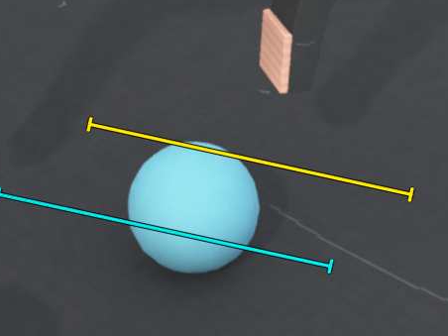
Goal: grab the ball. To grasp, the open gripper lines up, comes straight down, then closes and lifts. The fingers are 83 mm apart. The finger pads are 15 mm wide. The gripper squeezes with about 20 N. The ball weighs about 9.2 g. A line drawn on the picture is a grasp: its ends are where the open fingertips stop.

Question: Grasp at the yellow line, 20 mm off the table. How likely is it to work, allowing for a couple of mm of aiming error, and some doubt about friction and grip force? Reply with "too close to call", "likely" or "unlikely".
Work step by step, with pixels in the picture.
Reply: Open fingertips: (89, 124) and (410, 194)
Way in: clear.
The fingers overlap it by 6 mm from their tips.
They only catch its edge, so the first finger pushes it aside.
Answer: unlikely
